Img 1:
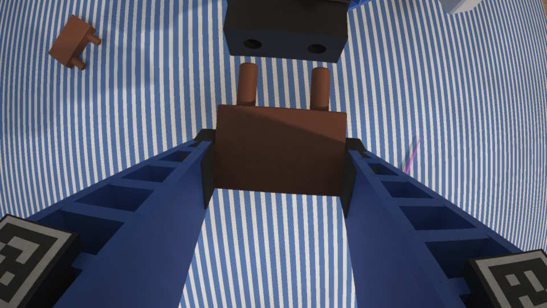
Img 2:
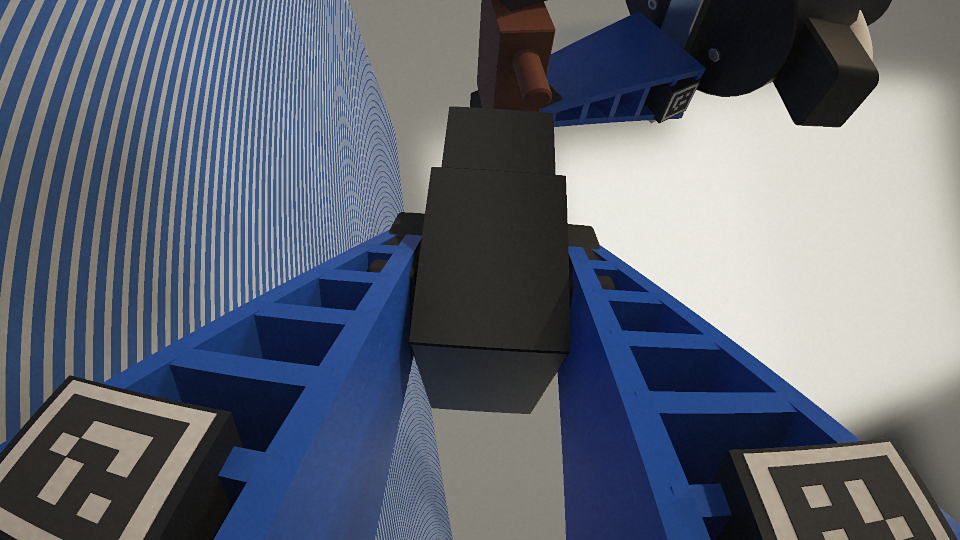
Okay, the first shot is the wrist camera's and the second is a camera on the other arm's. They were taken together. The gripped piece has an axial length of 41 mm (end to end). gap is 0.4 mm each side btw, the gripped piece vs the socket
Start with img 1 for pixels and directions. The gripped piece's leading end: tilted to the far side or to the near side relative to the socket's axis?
Near side
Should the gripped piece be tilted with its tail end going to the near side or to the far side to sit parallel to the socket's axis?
Near side
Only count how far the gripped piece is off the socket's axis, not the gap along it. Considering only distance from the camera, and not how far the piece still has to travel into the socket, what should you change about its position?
Move it farther from the camera
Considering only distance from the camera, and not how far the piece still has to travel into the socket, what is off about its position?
It is too close to the camera
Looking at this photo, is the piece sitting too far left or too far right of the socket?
It's sitting too far right.
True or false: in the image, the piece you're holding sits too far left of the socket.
False
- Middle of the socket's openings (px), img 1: (284, 46)
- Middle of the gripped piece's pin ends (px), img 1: (285, 66)
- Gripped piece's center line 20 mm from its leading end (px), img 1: (281, 126)
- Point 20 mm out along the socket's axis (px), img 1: (281, 95)
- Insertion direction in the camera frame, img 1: [0.07, -0.98, 0.17]
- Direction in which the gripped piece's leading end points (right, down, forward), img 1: [0.06, -1.00, -0.03]
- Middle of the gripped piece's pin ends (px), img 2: (531, 136)
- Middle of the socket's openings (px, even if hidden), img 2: (495, 178)
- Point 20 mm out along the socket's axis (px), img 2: (499, 113)
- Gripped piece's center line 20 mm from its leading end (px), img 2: (515, 78)
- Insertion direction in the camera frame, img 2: [-0.06, 0.89, -0.45]
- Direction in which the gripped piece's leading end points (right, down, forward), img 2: [0.15, 0.89, -0.43]
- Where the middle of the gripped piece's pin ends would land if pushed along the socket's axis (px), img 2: (531, 178)
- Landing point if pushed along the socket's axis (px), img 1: (287, 34)
